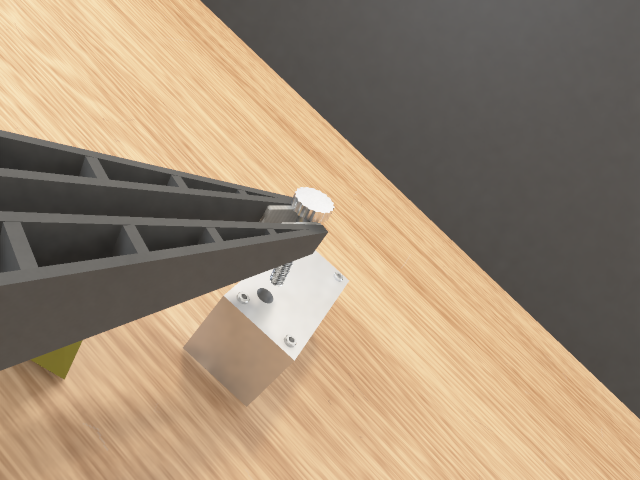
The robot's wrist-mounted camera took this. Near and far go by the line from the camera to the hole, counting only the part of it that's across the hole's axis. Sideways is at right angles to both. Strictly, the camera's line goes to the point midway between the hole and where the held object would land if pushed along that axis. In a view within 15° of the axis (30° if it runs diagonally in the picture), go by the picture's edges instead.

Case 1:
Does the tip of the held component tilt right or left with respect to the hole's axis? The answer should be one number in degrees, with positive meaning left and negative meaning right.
-11

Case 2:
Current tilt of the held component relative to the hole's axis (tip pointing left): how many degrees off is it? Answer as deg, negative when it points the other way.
-11

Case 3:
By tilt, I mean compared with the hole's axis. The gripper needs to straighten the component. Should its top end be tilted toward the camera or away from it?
away

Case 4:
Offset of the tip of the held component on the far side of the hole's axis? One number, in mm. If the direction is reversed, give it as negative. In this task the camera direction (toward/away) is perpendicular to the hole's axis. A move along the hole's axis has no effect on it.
2.7

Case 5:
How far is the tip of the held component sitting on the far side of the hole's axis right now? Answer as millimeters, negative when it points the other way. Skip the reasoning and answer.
2.7
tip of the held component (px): (276, 281)
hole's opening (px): (265, 295)
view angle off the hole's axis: 51 degrees
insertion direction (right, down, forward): [-0.57, 0.66, 0.48]
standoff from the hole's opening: 6.8 mm
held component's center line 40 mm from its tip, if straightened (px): (337, 209)
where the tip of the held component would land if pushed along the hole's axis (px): (267, 291)
